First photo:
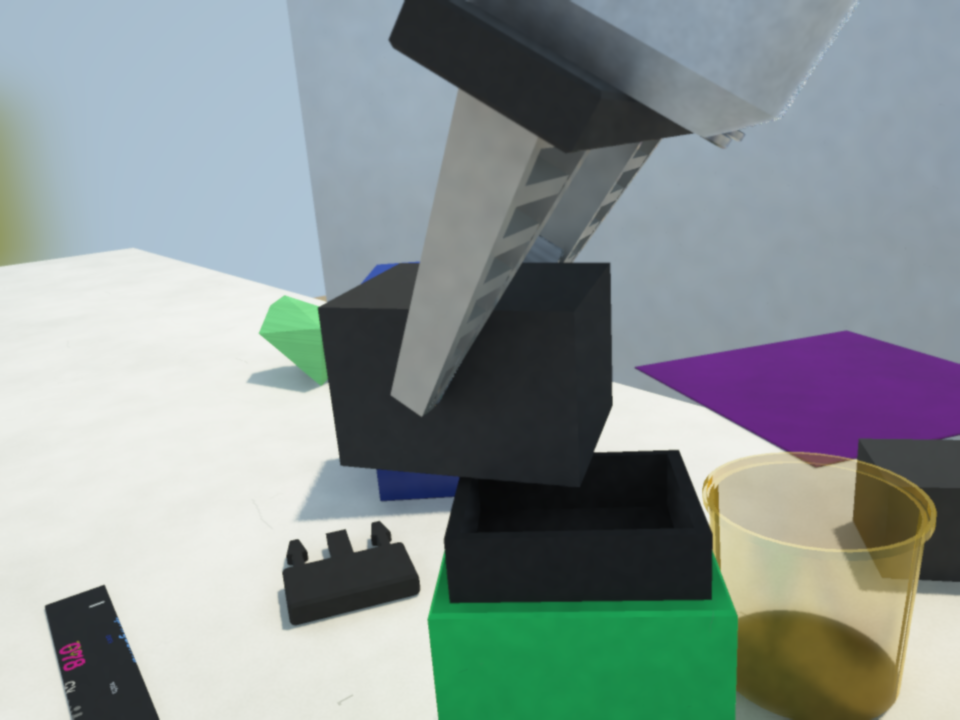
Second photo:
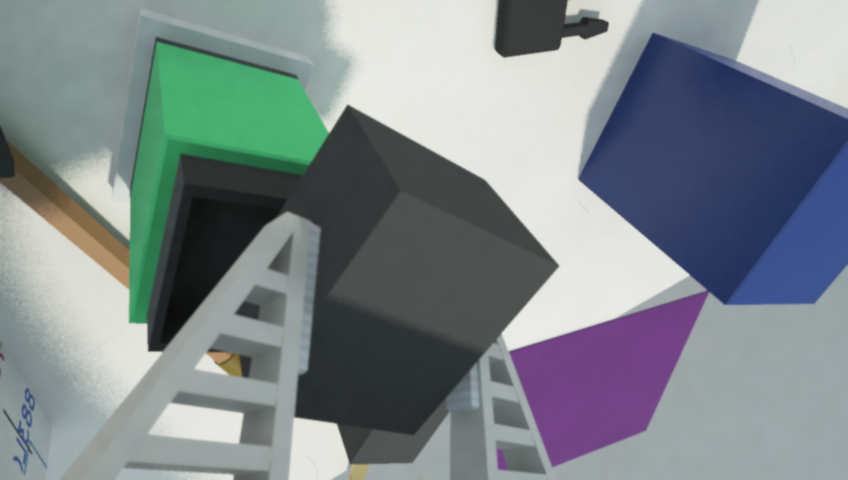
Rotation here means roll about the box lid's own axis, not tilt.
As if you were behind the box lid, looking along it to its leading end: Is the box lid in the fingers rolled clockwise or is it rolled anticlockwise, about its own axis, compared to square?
Anticlockwise

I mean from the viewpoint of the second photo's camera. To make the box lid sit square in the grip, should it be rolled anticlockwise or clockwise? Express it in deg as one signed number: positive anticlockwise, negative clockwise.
-3

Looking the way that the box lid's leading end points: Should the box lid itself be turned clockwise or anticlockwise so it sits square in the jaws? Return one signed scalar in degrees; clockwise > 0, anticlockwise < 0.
3

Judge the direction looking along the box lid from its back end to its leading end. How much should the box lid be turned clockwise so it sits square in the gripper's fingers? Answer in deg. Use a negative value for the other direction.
3
